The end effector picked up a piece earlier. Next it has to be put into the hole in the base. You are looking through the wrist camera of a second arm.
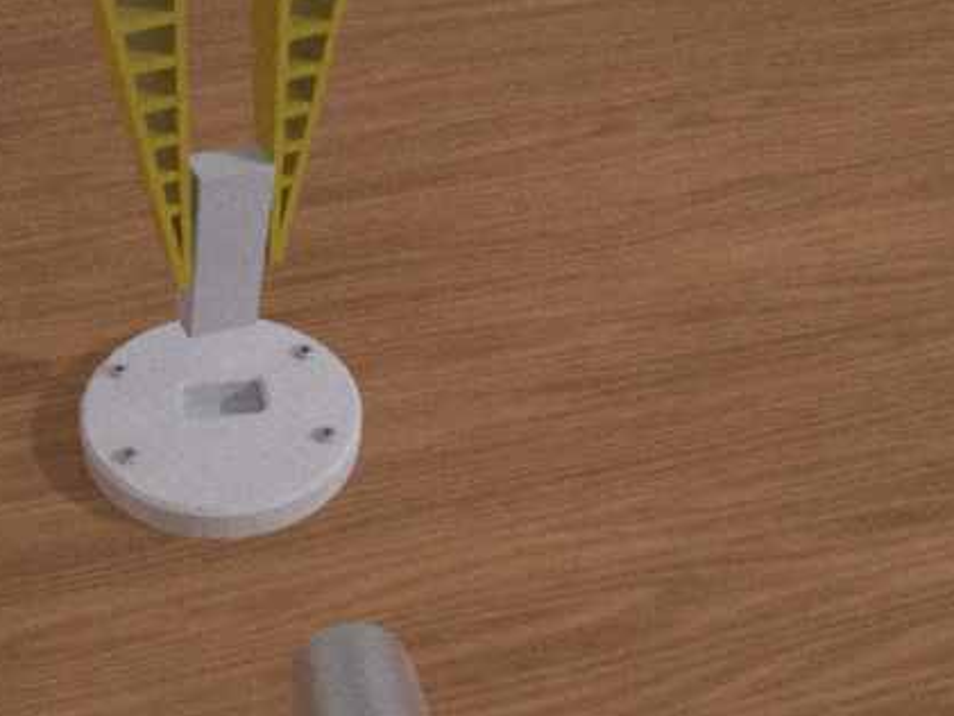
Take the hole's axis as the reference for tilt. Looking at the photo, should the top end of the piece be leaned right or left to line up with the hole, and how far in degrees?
Left, 5°
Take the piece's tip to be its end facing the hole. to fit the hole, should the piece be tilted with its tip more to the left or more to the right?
right
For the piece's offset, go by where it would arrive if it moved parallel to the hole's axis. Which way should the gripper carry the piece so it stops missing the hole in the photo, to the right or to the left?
It should carry it to the right.
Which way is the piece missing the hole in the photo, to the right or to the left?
It's missing it to the left.
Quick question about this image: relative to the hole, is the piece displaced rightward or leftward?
It's displaced leftward.
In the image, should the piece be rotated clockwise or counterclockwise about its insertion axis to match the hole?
clockwise
